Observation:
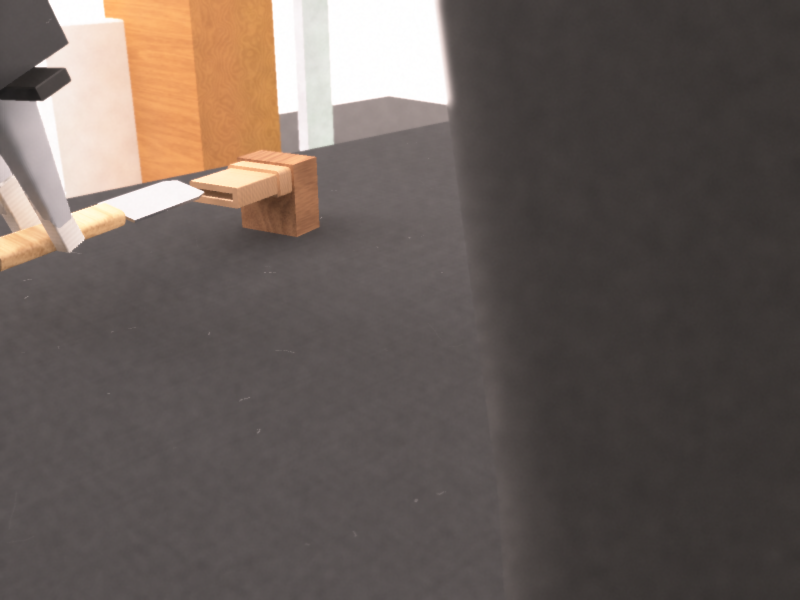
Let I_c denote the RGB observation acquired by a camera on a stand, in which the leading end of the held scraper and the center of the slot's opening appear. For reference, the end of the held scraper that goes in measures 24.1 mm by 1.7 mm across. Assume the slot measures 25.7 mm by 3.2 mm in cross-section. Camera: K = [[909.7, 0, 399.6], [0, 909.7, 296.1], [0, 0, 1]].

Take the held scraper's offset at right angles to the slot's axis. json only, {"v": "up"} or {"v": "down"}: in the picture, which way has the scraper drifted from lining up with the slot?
{"v": "up"}
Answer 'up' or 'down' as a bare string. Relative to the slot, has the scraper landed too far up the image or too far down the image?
up
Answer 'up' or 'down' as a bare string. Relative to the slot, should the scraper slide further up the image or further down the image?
down
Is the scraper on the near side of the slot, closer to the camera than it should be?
No
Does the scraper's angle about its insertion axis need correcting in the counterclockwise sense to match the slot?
Yes.
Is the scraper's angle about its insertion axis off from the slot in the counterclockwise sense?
No.
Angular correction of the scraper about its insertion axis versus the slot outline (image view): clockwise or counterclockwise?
counterclockwise
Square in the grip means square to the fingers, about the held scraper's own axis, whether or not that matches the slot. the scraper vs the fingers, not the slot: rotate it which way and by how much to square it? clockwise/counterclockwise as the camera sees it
counterclockwise, 16.1°
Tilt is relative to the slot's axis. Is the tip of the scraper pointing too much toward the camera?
No
